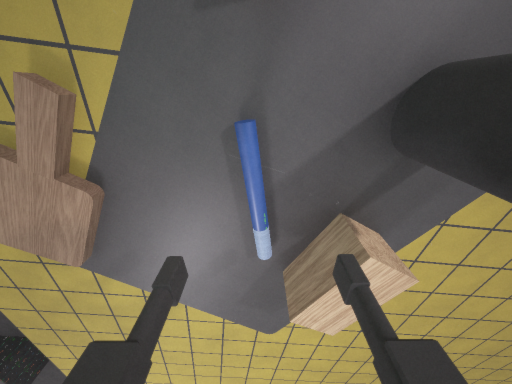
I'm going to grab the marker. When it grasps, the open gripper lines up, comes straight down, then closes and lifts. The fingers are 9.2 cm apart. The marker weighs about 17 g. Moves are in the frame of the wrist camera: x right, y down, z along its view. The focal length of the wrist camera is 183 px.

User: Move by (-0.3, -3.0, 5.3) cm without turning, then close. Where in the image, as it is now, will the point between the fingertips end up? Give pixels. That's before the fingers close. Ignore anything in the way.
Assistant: (255, 209)

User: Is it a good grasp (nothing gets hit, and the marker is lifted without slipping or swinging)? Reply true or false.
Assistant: false

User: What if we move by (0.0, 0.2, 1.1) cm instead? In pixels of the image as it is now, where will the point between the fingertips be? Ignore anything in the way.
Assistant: (259, 262)

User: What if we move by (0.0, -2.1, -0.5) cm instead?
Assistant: (259, 233)

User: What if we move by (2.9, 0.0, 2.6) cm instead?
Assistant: (296, 251)

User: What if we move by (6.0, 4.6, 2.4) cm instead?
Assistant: (338, 314)
